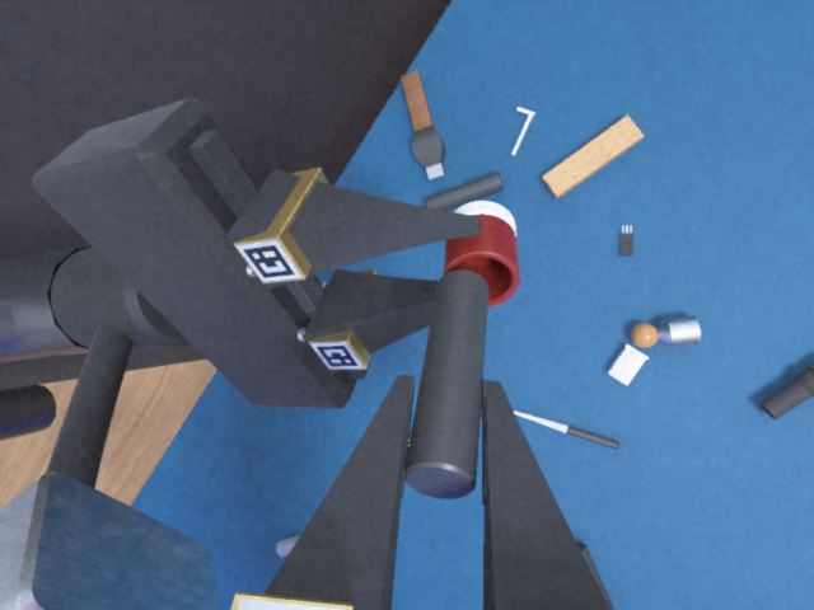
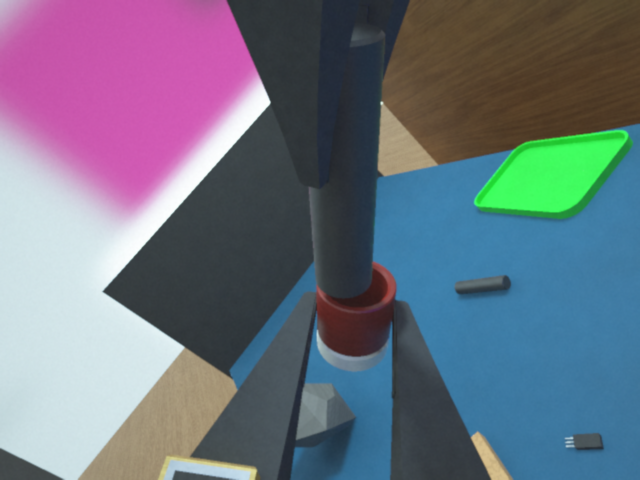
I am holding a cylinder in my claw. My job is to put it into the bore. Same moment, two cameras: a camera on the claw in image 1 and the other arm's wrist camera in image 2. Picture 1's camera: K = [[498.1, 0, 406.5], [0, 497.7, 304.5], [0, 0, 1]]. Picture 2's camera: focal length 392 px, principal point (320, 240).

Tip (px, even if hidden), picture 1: (463, 288)
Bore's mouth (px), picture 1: (481, 282)
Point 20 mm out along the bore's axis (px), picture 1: (481, 333)
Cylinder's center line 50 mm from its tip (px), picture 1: (443, 444)
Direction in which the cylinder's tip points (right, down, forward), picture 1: [0.16, -0.70, 0.70]
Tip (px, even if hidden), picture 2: (343, 279)
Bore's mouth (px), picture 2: (356, 282)
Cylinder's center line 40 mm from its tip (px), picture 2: (342, 137)
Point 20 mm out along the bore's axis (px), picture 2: (360, 223)
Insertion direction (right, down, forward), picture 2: [0.00, 0.80, 0.60]
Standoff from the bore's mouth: 4.9 mm
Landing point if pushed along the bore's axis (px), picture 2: (343, 292)
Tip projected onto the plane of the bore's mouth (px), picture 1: (463, 276)
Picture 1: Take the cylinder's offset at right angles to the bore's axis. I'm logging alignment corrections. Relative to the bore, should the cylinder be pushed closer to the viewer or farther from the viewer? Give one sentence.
It should be pushed farther from the viewer.
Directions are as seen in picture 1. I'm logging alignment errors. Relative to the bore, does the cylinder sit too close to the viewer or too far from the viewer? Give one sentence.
It sits too close to the viewer.
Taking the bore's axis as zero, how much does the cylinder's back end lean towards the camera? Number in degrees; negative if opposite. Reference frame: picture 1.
1.1
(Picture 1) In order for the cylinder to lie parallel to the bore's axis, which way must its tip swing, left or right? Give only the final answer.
Left
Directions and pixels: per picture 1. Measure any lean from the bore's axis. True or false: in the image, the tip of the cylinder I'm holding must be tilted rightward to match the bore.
False
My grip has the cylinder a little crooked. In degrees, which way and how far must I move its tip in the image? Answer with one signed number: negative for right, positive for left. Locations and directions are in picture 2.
2.1°
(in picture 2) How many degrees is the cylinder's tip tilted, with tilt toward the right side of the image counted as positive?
2.1°
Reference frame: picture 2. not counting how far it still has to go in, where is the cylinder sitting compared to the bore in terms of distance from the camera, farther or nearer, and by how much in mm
nearer, 4.3 mm
